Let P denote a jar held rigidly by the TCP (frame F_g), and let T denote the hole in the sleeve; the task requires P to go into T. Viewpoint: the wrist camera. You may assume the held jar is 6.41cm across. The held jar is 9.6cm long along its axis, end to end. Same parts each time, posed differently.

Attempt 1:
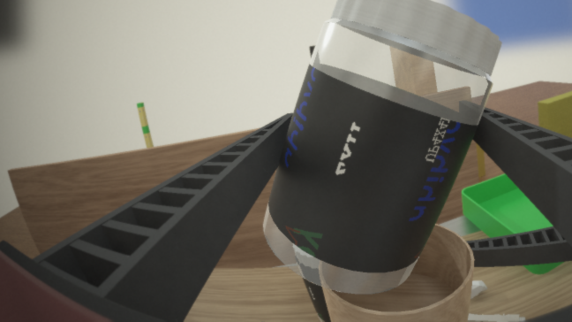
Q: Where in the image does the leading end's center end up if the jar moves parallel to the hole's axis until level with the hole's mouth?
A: [342, 264]

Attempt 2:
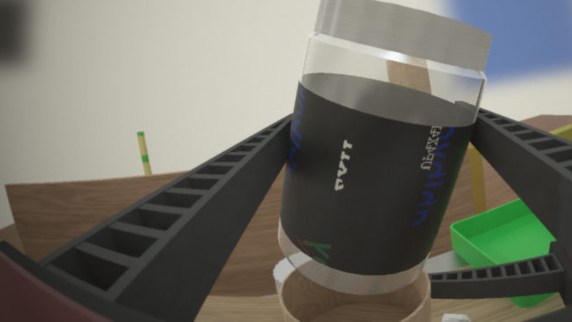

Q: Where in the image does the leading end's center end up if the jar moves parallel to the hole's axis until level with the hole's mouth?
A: [357, 280]

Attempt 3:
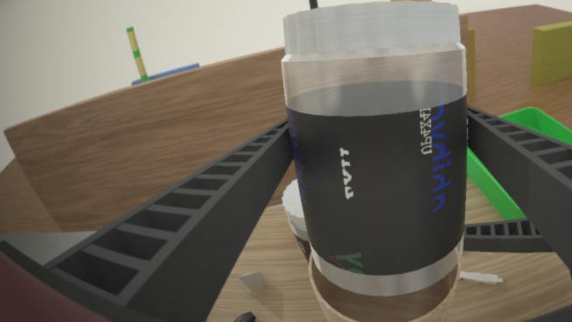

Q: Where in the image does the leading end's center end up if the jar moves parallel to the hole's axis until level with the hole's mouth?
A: [388, 256]

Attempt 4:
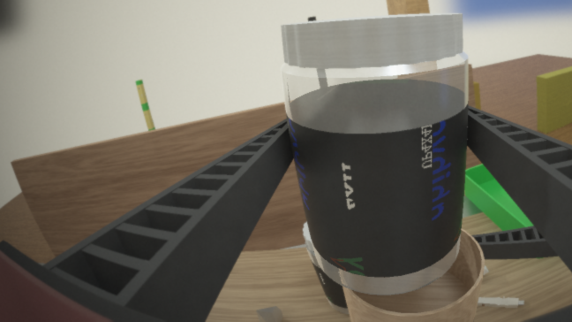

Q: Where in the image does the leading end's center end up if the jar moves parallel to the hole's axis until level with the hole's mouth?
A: [388, 260]

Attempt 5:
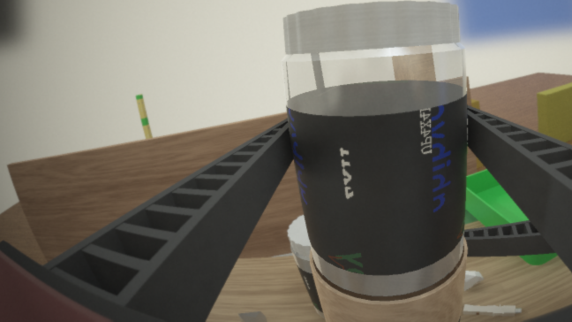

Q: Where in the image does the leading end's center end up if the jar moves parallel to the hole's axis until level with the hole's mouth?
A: [387, 246]

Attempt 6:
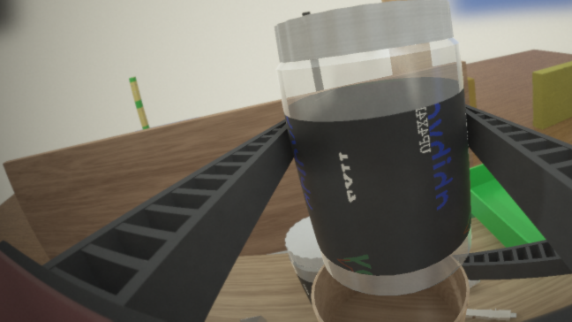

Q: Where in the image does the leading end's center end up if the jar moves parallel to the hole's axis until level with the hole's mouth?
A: [397, 266]

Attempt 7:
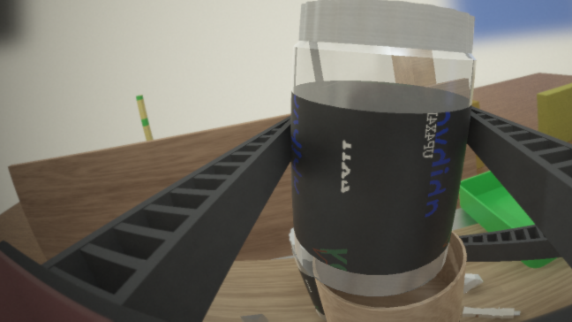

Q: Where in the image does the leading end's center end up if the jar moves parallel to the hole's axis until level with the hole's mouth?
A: [372, 256]
